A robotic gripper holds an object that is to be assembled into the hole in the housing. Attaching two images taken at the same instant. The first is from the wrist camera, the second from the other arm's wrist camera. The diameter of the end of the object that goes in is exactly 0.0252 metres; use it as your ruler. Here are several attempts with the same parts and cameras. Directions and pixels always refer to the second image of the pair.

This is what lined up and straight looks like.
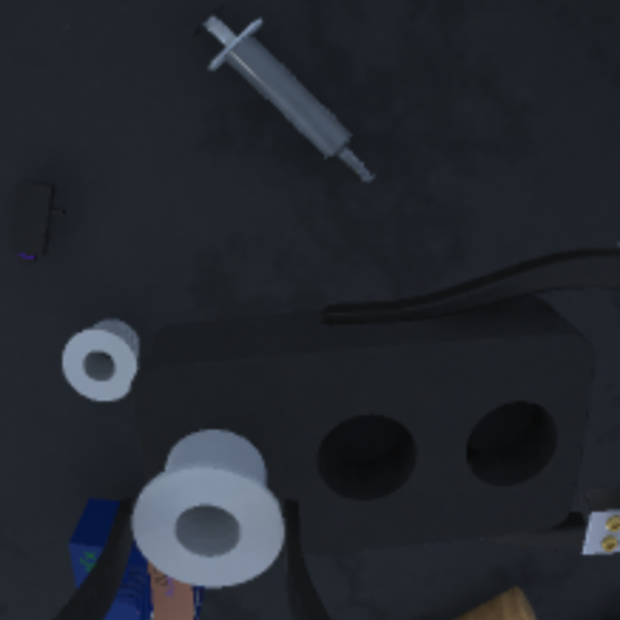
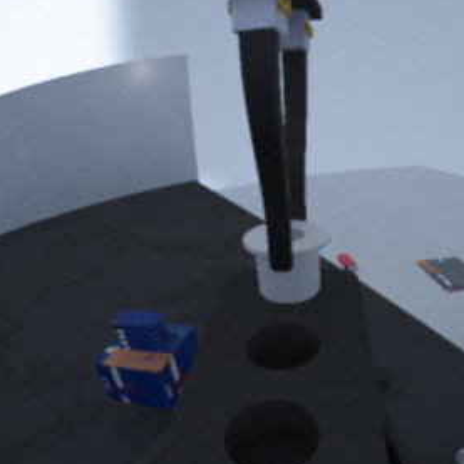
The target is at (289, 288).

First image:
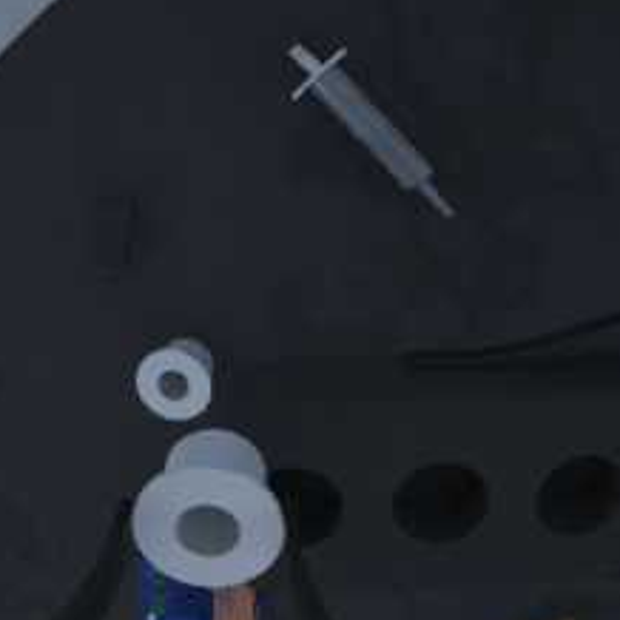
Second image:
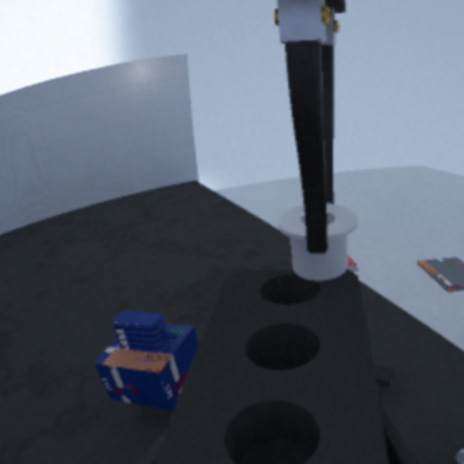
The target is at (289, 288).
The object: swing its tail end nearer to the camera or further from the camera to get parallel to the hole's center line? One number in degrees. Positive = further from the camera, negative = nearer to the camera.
5
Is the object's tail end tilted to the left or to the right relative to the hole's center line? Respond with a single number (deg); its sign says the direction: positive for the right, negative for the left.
-1
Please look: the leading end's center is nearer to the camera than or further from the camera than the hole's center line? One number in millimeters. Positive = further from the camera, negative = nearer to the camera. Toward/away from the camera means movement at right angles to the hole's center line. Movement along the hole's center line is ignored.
18.0

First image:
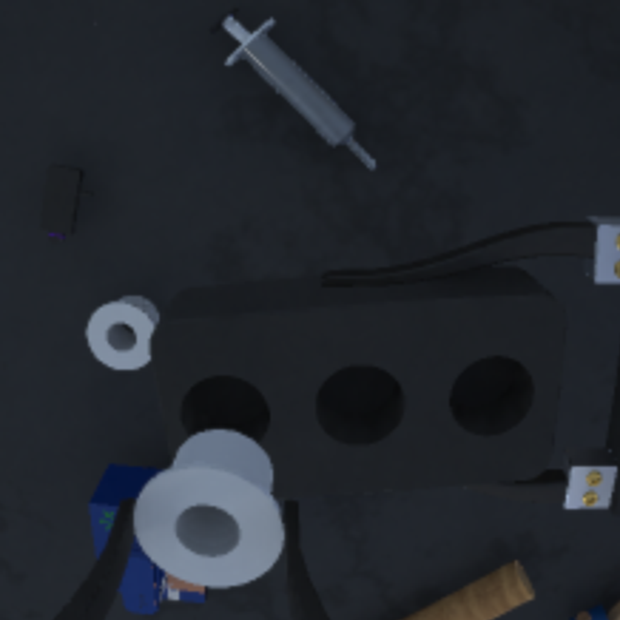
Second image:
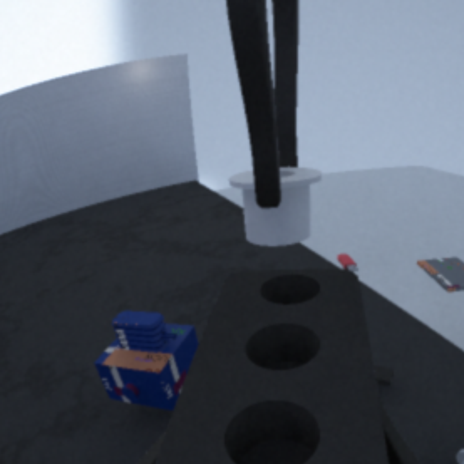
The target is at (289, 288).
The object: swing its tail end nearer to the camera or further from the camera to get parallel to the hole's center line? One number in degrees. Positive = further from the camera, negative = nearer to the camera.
-3
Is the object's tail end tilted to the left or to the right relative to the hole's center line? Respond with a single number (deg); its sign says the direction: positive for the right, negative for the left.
1
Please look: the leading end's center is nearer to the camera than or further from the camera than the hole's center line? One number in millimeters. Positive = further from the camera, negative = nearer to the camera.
-1.3

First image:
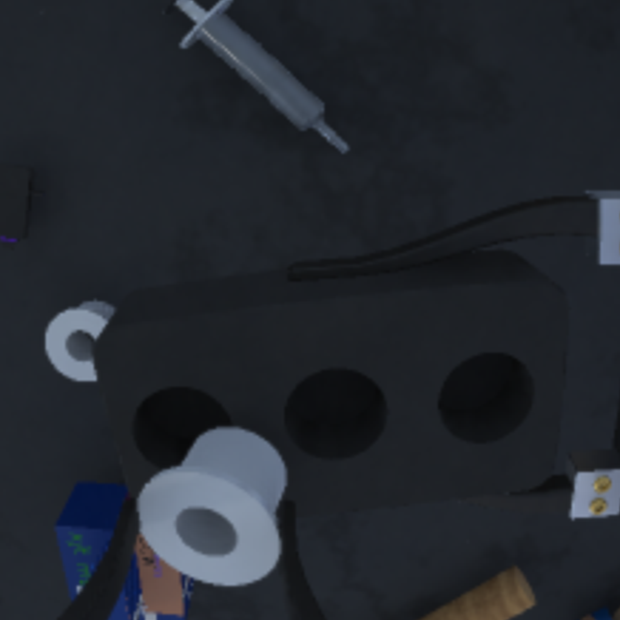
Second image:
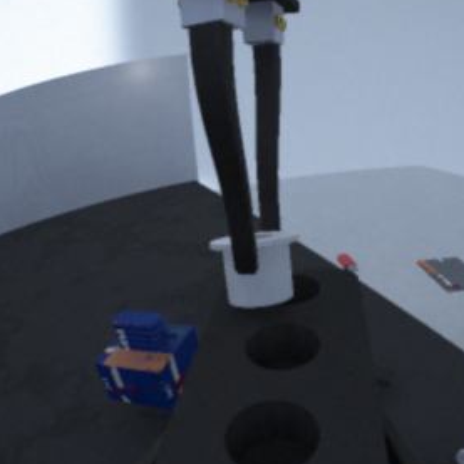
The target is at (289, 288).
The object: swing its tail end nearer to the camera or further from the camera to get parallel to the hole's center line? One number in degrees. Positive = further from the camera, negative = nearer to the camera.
-15
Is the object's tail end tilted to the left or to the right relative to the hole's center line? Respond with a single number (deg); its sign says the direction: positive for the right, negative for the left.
-1
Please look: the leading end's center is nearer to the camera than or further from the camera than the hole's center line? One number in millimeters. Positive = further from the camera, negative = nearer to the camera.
-10.9

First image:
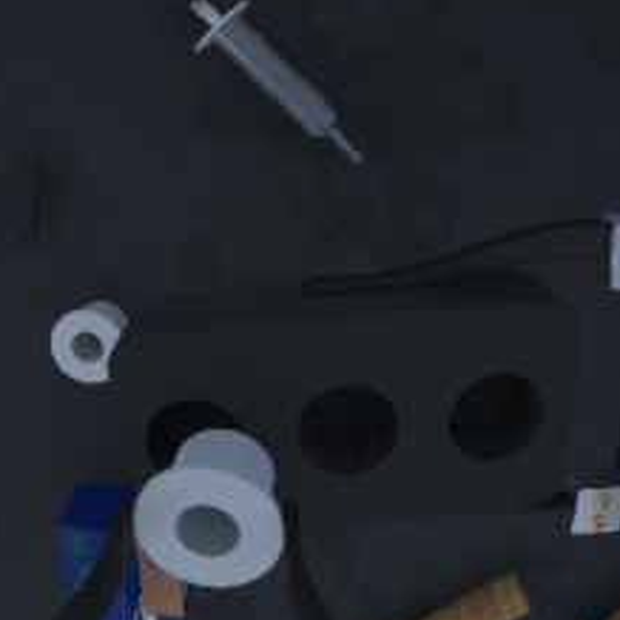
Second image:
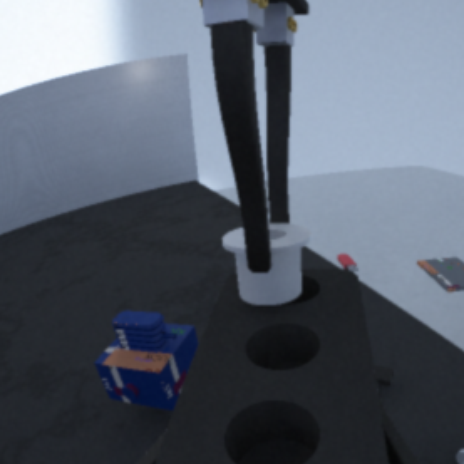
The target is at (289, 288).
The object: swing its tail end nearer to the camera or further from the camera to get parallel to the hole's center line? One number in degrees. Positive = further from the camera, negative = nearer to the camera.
-5
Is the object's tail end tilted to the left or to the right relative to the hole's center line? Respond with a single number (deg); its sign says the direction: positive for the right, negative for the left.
1
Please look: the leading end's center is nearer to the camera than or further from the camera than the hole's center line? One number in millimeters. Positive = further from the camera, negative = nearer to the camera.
-5.5
